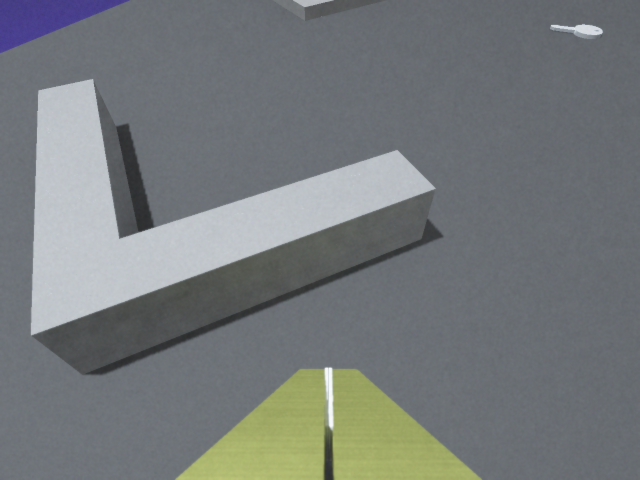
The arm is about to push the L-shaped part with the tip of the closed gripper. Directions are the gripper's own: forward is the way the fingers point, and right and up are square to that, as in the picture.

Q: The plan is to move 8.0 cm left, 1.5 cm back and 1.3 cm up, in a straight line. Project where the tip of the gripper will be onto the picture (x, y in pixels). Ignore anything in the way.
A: (42, 366)

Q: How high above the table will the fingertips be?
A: 3.4 cm

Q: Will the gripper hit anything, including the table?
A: No.

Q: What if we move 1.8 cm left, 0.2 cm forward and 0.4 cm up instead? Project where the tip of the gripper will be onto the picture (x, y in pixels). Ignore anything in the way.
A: (273, 367)

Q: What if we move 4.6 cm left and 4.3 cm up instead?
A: (175, 249)
